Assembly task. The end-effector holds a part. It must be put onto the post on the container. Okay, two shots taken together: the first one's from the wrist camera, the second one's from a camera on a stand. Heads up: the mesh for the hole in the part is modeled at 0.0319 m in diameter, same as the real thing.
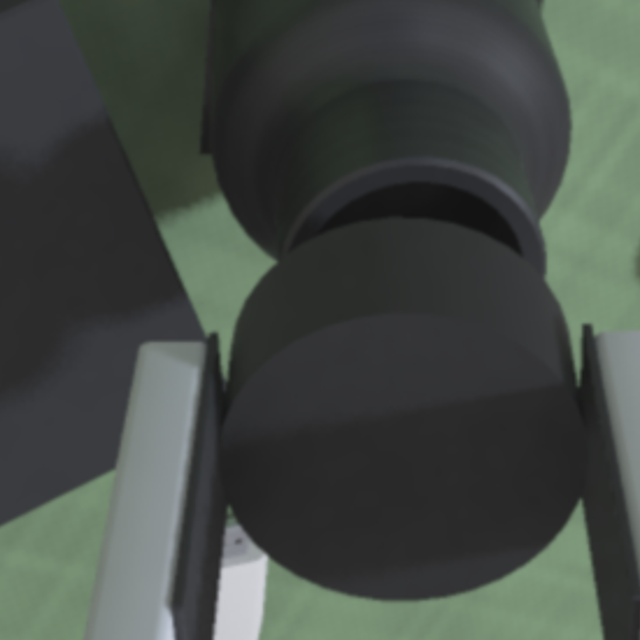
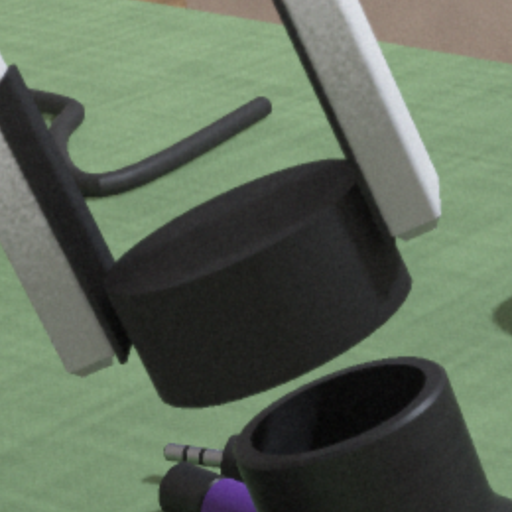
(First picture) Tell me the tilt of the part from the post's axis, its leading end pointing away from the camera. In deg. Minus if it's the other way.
0
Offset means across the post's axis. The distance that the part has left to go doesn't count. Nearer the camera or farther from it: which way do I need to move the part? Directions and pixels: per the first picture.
Nearer the camera.
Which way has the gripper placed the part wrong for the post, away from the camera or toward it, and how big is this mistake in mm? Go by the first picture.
Away from the camera, 1.8 mm.
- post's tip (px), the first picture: (413, 276)
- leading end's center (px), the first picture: (400, 360)
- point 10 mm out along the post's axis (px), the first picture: (422, 328)
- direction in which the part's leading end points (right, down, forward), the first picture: [-0.01, -0.48, 0.88]
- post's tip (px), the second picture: (338, 408)
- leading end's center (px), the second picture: (286, 336)
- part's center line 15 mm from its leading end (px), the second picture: (238, 237)
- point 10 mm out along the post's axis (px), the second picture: (311, 342)
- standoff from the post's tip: 12.6 mm
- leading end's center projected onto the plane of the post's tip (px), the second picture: (319, 420)
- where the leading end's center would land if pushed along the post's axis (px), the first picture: (391, 292)
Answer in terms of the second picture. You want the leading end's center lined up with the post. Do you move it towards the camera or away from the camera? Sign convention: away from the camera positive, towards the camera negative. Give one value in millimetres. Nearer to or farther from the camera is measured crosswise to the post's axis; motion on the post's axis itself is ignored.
1.6
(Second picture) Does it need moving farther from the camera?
Yes.
